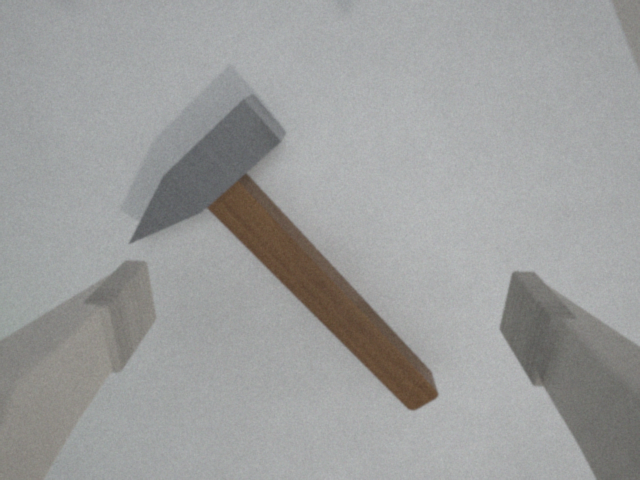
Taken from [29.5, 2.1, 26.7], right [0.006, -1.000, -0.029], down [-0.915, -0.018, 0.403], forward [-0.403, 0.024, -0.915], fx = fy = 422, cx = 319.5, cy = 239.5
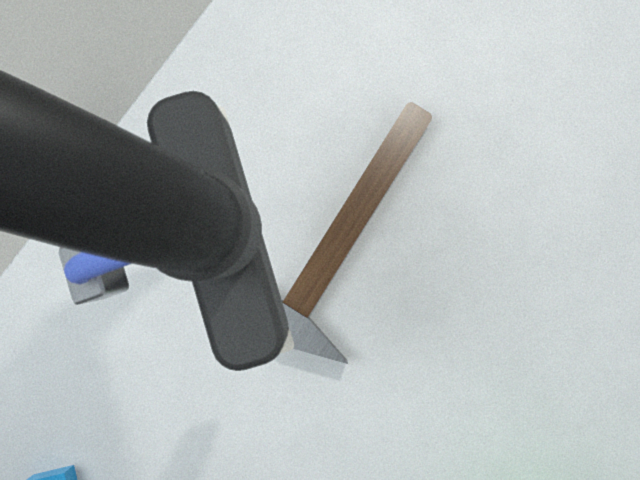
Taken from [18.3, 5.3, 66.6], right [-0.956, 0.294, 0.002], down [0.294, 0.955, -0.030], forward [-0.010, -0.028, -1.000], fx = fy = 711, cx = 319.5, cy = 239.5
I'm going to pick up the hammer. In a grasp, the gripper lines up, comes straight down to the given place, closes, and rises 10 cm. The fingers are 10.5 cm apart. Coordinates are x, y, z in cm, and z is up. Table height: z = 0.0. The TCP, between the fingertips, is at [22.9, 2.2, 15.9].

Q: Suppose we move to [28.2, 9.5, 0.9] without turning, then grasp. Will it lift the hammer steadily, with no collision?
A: No

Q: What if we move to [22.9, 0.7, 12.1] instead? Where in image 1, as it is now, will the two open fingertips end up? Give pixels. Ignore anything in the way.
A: [228, 240] and [505, 247]
